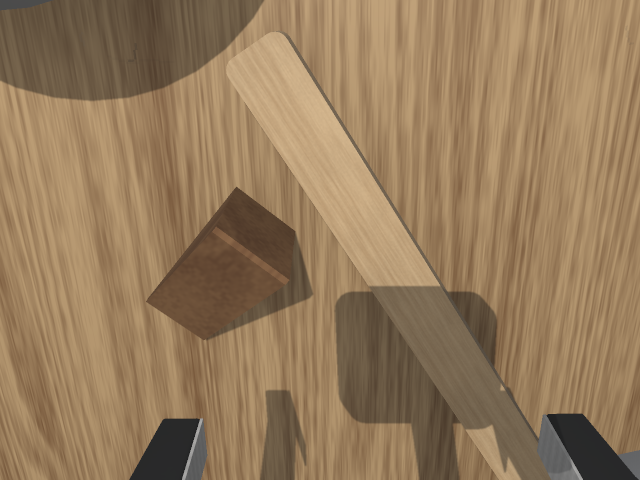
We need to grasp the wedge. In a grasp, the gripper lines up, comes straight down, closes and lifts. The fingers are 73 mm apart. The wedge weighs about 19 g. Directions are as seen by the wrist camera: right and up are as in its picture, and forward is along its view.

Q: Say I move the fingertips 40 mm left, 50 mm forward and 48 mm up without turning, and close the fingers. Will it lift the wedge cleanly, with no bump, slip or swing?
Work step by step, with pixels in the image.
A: Open fingertips: (109, 223) and (346, 220)
Their height above the table: 23 mm
Way in: clear.
The fingers overlap it by 17 mm from their tips.
They meet a corner or a slope.
That's too steep for friction to hold.
Answer: No.
